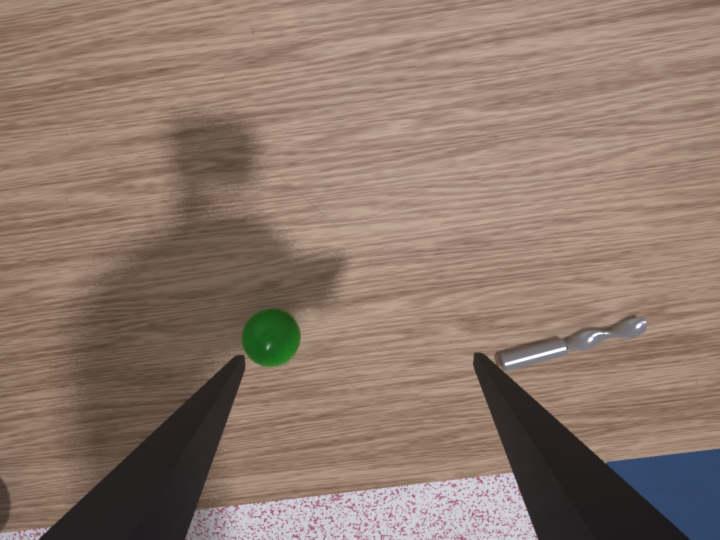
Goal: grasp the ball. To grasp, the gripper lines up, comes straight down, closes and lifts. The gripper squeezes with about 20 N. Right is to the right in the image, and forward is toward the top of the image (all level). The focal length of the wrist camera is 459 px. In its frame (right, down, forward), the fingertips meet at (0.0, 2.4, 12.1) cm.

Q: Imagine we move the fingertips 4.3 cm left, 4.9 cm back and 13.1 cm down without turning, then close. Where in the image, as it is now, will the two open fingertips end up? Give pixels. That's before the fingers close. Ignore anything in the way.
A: (229, 319) and (334, 318)

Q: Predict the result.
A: A finger catches its edge, and pushes it aside.

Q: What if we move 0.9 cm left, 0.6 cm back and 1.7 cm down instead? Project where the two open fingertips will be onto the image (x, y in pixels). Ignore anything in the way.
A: (230, 349) and (429, 347)

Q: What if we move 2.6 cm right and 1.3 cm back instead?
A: (343, 401) and (564, 399)

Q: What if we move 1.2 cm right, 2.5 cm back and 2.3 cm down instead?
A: (304, 391) and (487, 389)

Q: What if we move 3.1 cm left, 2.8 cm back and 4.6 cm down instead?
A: (198, 364) and (357, 362)

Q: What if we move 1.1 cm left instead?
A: (202, 360) and (430, 358)

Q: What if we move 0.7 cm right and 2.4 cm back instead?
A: (276, 435) and (490, 433)

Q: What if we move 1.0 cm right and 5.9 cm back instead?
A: (294, 531) and (491, 529)

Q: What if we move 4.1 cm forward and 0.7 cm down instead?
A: (237, 200) and (480, 198)
